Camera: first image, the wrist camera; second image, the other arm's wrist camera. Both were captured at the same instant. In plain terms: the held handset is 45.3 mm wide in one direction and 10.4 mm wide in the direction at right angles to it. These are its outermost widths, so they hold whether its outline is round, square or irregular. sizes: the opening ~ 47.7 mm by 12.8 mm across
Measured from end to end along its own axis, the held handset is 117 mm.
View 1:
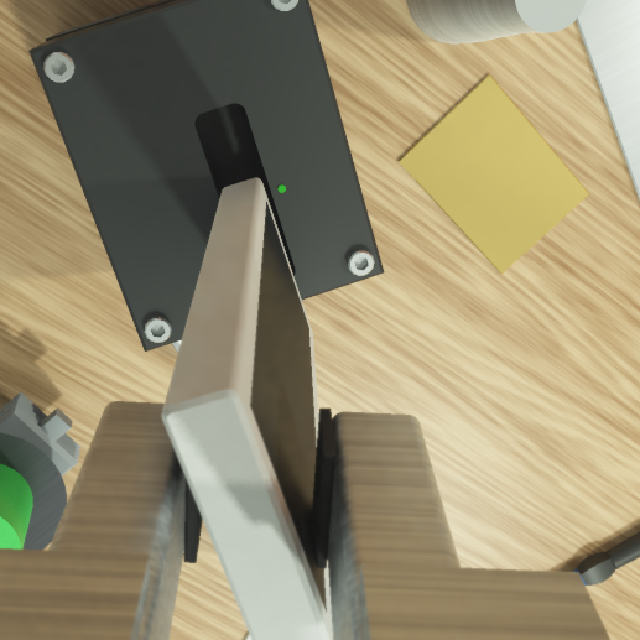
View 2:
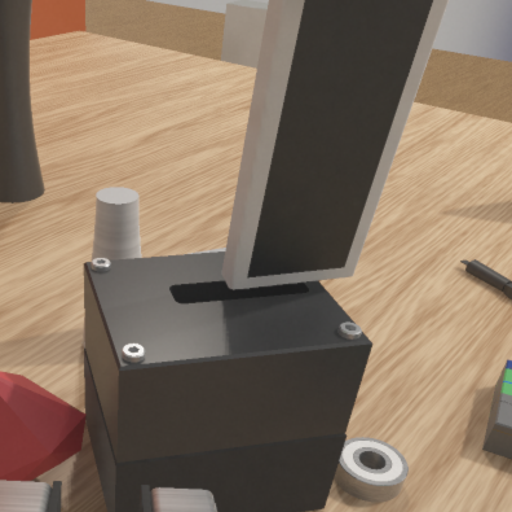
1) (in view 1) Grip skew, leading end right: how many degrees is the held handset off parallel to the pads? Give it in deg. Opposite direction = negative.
0

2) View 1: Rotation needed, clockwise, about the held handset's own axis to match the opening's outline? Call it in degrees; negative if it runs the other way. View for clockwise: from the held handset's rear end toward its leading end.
+1

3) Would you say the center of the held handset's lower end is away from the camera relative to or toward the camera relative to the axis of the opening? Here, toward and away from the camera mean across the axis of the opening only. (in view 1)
away

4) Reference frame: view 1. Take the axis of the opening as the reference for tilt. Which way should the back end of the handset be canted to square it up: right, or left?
It should be canted right.

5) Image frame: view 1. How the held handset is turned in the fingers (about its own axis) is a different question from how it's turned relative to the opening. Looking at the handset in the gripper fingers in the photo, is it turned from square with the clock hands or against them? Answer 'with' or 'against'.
against

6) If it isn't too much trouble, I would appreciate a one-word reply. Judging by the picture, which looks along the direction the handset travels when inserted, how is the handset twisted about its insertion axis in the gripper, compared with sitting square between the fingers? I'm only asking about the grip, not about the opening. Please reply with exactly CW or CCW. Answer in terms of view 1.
CCW
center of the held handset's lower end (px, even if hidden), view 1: (268, 265)
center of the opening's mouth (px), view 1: (246, 199)
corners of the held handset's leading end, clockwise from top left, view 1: (224, 189), (258, 179), (310, 336), (278, 345)
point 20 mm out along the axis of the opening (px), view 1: (254, 219)
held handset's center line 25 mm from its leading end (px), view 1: (266, 300)
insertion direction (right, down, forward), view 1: [-0.14, -0.30, 0.94]
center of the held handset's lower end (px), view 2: (287, 275)
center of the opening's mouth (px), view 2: (239, 288)
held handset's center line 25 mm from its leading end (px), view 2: (304, 211)
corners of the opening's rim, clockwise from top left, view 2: (167, 285), (296, 274), (312, 292), (177, 304)
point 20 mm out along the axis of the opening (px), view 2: (247, 234)
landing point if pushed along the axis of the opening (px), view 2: (285, 284)
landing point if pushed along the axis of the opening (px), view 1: (267, 261)

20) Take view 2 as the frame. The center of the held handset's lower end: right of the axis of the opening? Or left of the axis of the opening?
right

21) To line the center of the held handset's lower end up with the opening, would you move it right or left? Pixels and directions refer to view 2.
left
